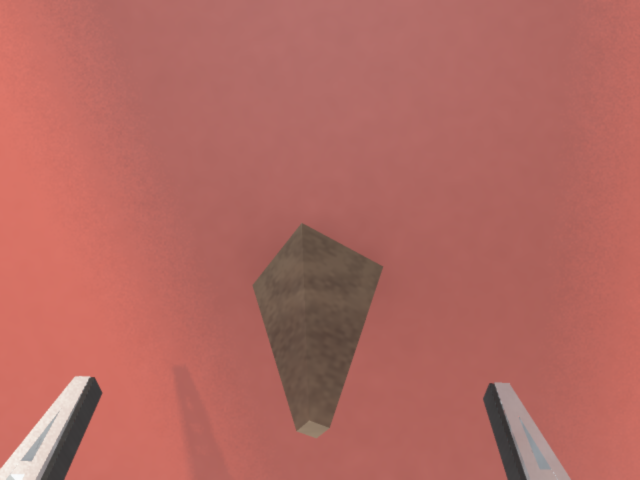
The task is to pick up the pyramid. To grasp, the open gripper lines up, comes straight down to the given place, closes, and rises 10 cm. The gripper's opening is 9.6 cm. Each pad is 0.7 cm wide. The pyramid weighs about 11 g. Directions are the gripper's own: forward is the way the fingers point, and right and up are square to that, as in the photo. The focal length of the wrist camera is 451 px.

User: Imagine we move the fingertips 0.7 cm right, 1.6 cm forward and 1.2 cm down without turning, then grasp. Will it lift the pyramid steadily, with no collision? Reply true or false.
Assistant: false

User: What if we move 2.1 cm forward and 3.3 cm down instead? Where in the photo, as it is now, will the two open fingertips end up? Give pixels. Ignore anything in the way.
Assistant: (153, 387) and (444, 392)

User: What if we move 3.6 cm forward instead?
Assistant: (145, 284) and (453, 289)

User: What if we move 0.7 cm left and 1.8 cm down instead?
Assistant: (91, 421) and (443, 426)

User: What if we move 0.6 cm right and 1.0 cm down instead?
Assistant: (134, 407) and (500, 412)
